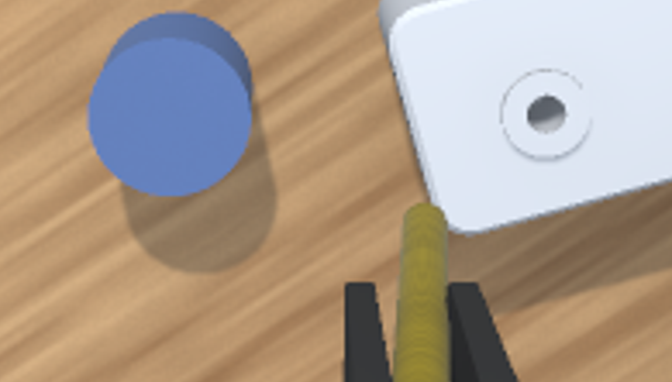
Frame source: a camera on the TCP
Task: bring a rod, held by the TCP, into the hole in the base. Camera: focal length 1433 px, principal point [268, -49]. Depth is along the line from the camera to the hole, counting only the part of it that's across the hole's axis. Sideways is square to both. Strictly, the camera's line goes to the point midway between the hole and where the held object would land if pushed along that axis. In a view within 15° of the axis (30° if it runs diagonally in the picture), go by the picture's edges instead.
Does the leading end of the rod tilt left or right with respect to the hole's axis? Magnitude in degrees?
Right, 6°
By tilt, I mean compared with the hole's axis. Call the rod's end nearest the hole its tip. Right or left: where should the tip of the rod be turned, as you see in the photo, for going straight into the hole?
left
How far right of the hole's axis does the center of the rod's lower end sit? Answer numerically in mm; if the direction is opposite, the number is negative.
-19
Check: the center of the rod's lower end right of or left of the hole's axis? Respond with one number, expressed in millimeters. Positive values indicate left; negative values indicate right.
19
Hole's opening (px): [546, 114]
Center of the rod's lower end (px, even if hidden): [424, 222]
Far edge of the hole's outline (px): [554, 131]
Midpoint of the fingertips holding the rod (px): [407, 333]
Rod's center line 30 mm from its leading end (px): [422, 335]
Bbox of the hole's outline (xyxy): [527, 95, 566, 133]
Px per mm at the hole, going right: 7.5
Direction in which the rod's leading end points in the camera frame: [0.12, -0.16, 0.98]
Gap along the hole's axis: 33 mm
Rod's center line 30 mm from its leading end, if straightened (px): [460, 334]
